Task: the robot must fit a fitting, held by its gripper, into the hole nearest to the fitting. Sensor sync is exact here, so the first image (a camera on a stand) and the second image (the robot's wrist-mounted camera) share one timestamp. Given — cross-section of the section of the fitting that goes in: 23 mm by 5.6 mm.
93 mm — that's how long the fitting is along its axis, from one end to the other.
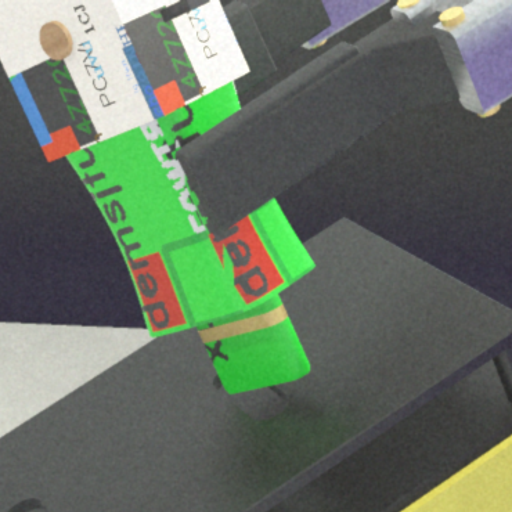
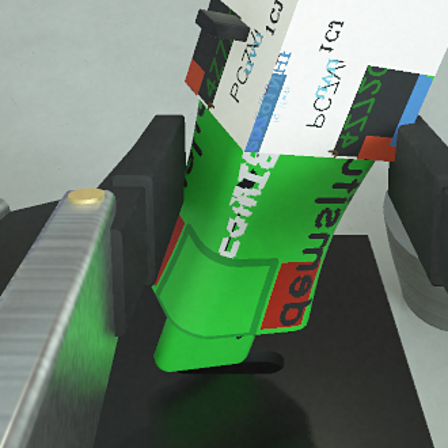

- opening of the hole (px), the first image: (249, 391)
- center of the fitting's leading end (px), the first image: (268, 382)
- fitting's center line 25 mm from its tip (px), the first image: (219, 272)
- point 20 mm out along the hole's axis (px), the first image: (213, 316)
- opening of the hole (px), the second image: (227, 361)
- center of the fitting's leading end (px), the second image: (200, 358)
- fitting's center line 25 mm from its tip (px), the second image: (235, 266)
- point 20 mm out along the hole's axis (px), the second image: (226, 281)
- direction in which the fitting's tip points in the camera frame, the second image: [-0.32, 0.90, 0.30]
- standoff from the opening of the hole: 2.9 mm
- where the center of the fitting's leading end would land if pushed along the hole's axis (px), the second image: (201, 370)
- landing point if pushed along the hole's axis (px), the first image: (273, 392)

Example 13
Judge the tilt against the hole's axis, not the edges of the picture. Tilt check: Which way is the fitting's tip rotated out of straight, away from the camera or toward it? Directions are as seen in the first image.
The tip is rotated 20° toward the camera.

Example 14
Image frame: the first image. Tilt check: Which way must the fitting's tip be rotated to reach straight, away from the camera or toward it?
The tip must be rotated 20° away from the camera.

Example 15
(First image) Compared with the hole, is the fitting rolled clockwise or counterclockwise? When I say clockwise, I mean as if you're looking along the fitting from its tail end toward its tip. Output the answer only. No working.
counterclockwise

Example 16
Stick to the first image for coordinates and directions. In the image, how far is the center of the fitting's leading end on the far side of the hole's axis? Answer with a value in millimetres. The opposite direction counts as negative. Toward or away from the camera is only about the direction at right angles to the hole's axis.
-4.7

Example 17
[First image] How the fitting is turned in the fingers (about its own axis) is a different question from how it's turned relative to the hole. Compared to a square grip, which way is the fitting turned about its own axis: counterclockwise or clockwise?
counterclockwise

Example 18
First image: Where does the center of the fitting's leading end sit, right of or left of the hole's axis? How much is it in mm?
right, 4.3 mm

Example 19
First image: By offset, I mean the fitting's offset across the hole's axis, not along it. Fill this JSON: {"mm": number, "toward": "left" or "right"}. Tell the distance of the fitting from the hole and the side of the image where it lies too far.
{"mm": 4.3, "toward": "right"}

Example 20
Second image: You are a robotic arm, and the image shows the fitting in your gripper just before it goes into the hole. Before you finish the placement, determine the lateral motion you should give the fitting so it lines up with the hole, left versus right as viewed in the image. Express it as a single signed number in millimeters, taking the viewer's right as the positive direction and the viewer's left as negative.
+5.8 mm

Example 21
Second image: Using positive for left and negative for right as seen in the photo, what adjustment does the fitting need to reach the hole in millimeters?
-5.8 mm
